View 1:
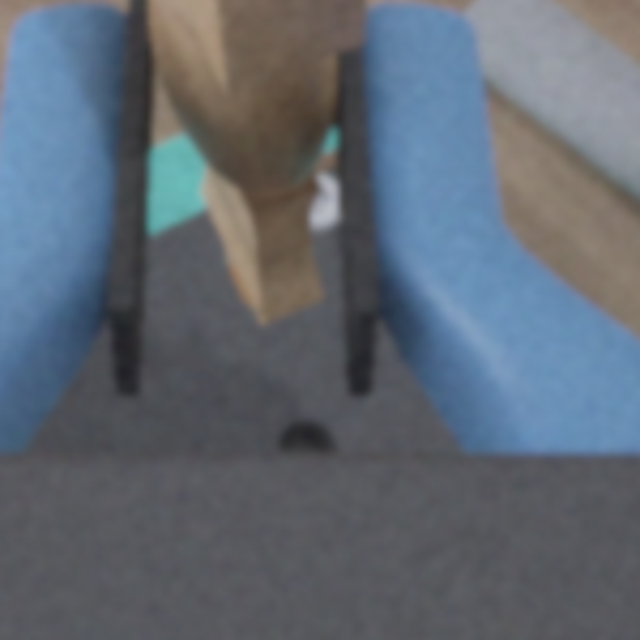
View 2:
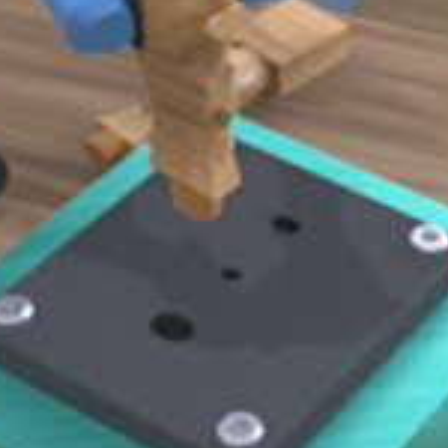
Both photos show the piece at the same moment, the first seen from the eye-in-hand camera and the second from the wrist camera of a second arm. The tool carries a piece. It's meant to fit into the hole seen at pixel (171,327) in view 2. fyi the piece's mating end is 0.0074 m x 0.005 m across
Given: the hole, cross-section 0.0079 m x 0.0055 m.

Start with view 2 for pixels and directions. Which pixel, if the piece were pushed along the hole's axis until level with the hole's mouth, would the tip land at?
(208, 345)
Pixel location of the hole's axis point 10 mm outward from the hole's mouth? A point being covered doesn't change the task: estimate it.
(166, 280)
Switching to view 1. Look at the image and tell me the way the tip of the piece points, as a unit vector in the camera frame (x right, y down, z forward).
[0.05, 0.56, 0.83]
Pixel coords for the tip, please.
(264, 274)
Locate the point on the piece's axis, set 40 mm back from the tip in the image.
(240, 13)
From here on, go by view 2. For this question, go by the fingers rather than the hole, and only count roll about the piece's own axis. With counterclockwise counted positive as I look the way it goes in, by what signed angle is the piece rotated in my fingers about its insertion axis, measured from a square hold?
23.0°
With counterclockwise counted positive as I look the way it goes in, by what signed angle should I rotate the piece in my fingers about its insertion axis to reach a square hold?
-23.0°
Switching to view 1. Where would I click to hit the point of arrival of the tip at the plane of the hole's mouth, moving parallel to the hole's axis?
(275, 393)
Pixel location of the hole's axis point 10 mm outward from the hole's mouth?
(310, 421)
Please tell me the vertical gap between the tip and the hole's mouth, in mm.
27.6 mm
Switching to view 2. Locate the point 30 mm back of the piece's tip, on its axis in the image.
(181, 23)
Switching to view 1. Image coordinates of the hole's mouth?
(312, 458)
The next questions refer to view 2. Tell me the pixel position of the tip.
(197, 206)
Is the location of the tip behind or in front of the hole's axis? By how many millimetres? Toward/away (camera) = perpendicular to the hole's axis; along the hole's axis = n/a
In front, 4.7 mm
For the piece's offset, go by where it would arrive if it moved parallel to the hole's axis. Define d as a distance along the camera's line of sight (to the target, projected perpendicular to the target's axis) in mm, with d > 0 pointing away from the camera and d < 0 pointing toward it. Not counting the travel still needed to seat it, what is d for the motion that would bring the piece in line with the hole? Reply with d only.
4.7
